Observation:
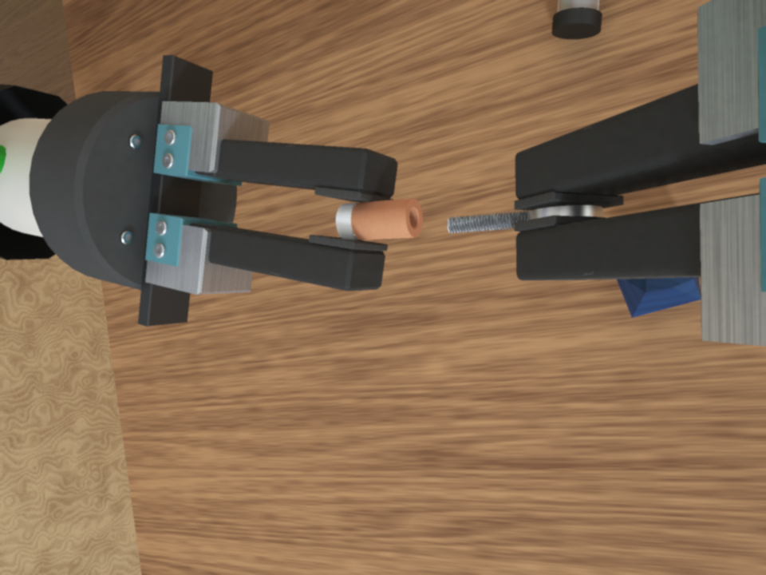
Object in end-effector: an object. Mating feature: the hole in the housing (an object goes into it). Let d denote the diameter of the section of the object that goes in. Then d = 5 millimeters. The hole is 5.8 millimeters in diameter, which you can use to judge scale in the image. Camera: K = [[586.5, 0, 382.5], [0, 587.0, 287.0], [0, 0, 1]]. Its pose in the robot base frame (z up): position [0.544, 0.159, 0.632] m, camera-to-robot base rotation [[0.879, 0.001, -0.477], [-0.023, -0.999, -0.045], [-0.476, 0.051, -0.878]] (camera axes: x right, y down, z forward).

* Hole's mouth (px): [414, 218]
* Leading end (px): [449, 225]
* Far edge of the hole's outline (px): [418, 217]
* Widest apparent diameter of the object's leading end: 17 px
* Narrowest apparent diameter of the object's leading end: 5 px
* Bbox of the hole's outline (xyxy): [410, 208, 418, 227]
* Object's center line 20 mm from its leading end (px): [520, 219]
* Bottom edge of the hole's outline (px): [414, 227]
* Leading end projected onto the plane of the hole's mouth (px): [413, 227]
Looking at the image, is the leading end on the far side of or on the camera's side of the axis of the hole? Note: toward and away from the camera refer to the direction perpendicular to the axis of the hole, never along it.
Camera's side
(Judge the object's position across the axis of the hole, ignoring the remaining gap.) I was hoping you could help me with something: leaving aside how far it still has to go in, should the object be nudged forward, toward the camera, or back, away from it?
back
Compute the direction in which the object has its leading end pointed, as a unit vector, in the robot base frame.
[-1.00, -0.03, 0.09]
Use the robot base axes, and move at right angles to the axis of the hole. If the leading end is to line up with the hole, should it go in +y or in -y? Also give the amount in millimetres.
2.7 mm +y
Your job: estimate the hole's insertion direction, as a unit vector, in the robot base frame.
[-1.00, 0.00, -0.01]
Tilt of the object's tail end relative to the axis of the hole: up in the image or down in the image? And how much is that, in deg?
1° up
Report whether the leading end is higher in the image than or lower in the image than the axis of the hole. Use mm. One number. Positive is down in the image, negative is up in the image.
2.6
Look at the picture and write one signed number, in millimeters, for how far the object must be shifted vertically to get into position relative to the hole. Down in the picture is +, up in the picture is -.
-2.6 mm
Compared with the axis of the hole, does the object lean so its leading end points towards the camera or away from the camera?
Towards
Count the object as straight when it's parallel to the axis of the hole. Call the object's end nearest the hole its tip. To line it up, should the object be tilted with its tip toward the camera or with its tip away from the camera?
Tilt it 6° with its tip away from the camera.
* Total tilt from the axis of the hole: 6°
